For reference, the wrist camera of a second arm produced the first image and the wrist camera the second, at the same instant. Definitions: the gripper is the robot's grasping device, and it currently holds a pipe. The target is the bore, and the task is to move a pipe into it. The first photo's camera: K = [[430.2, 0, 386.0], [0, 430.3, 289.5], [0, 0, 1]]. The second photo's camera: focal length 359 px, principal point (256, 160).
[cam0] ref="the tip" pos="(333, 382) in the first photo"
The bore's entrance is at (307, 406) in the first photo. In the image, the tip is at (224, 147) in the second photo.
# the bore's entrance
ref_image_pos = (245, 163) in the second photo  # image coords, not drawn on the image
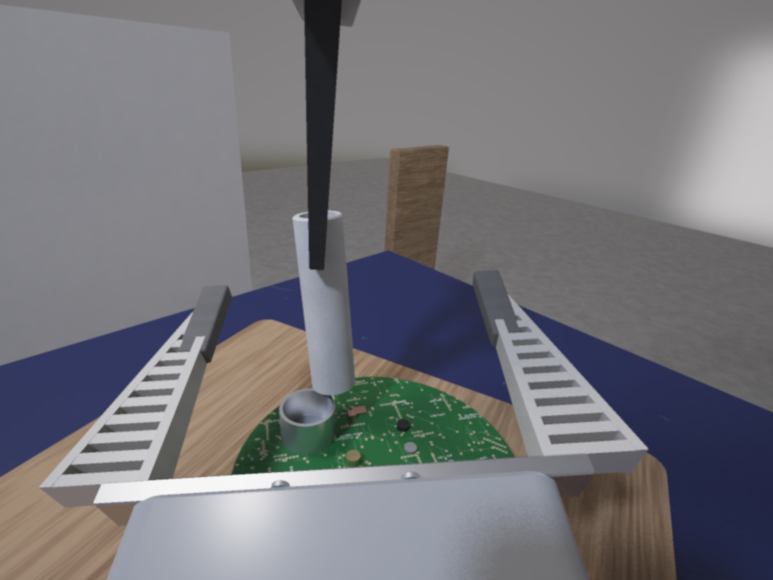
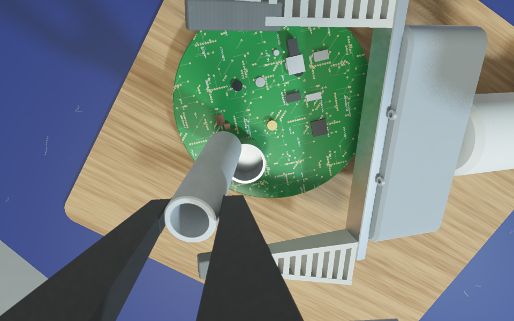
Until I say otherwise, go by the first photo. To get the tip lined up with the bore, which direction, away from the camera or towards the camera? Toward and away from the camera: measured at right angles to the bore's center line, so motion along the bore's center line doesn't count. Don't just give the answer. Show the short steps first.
The first photo: tip at (333, 382), bore at (307, 406)
The second photo: tip at (224, 147), bore at (245, 163)
Let g be the gap along the axis, d the offset away from the first photo's camera, and s the offset to the right in the first photo
s ≈ 11.7 mm
In the first photo it looks 9.5 mm out along the axis: 0.75 g + 0.66 d - 0.03 s = 9.5
In the second photo it looks -11.6 mm across the axis (right is positive): -1.0 d - 0.1 s = -11.6
Solving: g = 4.0 mm, d = 10.4 mm
=> Towards
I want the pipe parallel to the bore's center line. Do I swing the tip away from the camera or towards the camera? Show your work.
If it were straight, the pipe would be seen about 51° from end-on
It's seen about 58° from end-on
Its tail end leans 58 - 51 = 7° away from the camera, so its tip points towards the camera
=> Away
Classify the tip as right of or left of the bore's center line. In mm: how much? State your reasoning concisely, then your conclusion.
Tip at (333, 382), bore at (307, 406)
Gap along the axis ≈ 3.8 mm
Pushed straight in, it lands at (333, 389)
Its miss has a component of 26.5 px right
Scale that way ≈ 2.26 px/mm
Offset = 26.5 / 2.26 = 11.7 mm
=> Right, 11.7 mm
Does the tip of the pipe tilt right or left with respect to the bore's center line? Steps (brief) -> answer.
Tip at (333, 382)
50 mm back along its center line: (323, 278)
If it were straight, that would be at (334, 283)
The difference has a component of 10.5 px left
At about 2.46 px/mm, that's 10.5 / 2.46 = 4.3 mm
Its tail end leans asin(4.3 / 50) = 5° that way, so its tip points right
=> Right
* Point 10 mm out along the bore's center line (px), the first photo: (307, 388)
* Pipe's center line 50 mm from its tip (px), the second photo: (205, 187)
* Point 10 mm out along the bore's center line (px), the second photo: (245, 169)
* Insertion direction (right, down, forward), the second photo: [-0.03, -0.29, 0.96]
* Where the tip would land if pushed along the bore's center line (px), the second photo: (224, 146)
